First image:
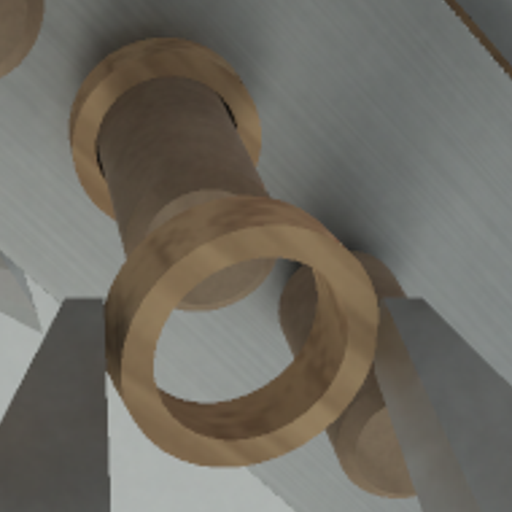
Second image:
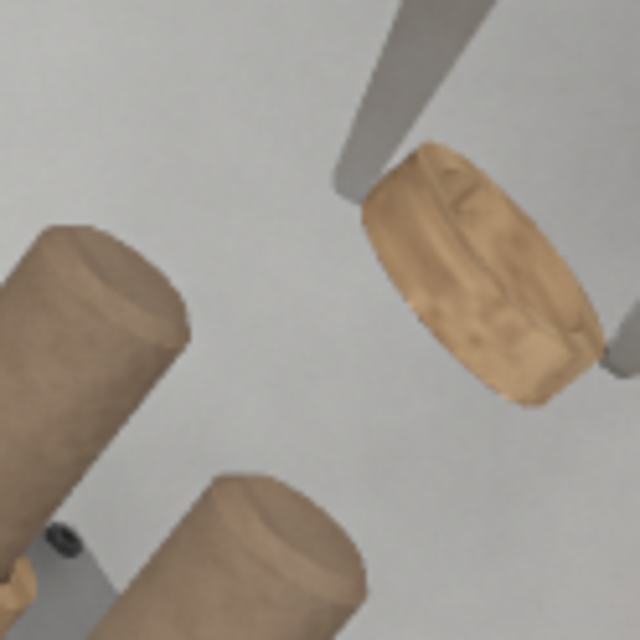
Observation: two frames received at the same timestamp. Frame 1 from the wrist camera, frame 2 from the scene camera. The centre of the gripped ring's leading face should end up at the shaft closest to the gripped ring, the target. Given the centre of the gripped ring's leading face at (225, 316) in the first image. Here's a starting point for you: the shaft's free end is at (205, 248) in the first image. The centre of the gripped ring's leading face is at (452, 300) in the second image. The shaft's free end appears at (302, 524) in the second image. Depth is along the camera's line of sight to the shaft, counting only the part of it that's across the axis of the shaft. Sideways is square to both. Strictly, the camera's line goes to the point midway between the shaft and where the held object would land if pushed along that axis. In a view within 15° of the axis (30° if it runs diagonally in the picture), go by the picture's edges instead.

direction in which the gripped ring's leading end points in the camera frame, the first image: [-0.26, -0.45, 0.85]
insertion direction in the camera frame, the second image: [-0.56, 0.70, 0.44]
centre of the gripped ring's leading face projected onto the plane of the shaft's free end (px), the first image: (188, 216)
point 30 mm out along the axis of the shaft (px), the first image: (252, 371)
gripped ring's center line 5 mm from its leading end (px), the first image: (243, 339)

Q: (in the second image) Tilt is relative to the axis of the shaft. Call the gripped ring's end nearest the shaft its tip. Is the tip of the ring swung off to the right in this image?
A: No.
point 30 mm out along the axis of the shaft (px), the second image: (492, 292)
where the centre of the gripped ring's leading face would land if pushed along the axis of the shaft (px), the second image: (291, 498)

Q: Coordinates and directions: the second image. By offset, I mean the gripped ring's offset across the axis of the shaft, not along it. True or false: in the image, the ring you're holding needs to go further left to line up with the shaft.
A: False

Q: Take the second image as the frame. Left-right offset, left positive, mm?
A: 2 mm
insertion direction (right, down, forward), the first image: [-0.08, -0.46, 0.88]
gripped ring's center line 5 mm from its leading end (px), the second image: (491, 267)

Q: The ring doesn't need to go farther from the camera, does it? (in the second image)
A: No, it doesn't.
